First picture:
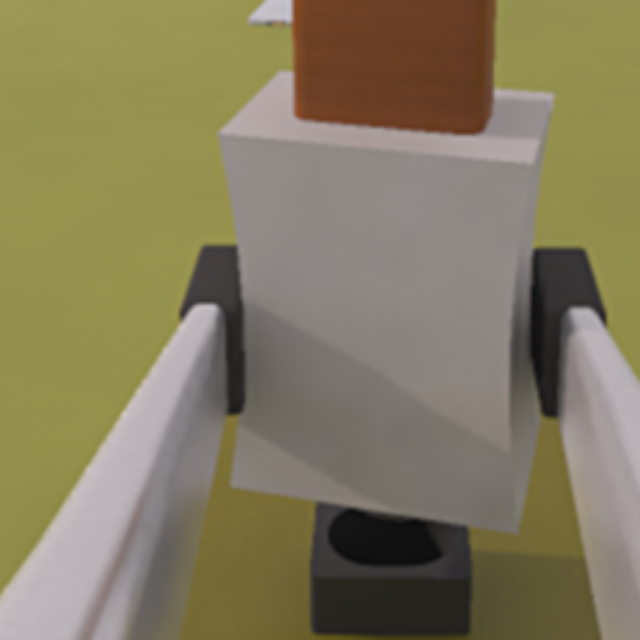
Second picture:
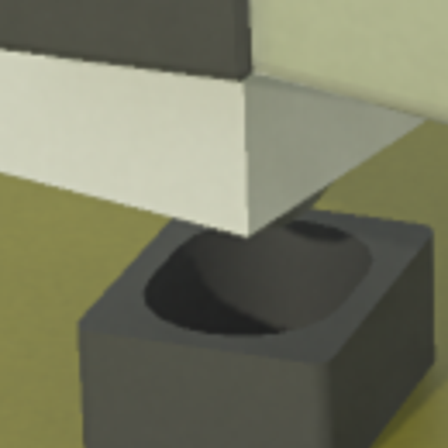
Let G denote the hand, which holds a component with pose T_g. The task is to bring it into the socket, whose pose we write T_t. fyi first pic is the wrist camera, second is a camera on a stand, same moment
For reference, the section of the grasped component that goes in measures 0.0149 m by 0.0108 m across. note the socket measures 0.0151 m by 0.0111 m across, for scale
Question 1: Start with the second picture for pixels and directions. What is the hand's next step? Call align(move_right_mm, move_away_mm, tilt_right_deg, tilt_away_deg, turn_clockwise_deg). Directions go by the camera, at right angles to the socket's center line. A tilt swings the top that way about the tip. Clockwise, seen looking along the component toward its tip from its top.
align(-0.1, 0.0, 0, 0, -13)

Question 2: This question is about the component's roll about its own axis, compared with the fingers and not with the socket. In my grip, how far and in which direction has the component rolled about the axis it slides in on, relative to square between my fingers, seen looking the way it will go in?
13° clockwise

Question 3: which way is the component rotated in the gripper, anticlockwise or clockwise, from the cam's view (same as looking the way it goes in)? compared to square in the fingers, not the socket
clockwise

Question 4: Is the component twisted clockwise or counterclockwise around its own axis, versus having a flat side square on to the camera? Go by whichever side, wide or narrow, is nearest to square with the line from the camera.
Clockwise

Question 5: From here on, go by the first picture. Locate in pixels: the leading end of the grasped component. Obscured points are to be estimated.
[391, 504]

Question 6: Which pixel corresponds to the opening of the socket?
[391, 533]

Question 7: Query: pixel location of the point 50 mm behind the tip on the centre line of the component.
[394, 102]

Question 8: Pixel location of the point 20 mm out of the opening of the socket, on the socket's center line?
[392, 384]

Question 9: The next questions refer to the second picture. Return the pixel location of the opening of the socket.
[258, 276]

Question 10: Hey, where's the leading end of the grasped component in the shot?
[258, 206]

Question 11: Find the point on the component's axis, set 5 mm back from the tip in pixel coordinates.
[255, 121]

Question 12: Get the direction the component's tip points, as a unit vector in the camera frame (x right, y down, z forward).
[-0.03, 0.85, 0.52]

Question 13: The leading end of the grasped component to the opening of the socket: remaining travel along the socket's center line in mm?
4.2 mm

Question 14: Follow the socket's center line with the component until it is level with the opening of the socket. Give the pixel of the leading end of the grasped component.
[260, 276]

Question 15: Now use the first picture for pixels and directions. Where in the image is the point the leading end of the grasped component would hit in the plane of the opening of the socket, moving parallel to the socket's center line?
[391, 534]

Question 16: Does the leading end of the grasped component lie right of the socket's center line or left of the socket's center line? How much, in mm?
0.0 mm
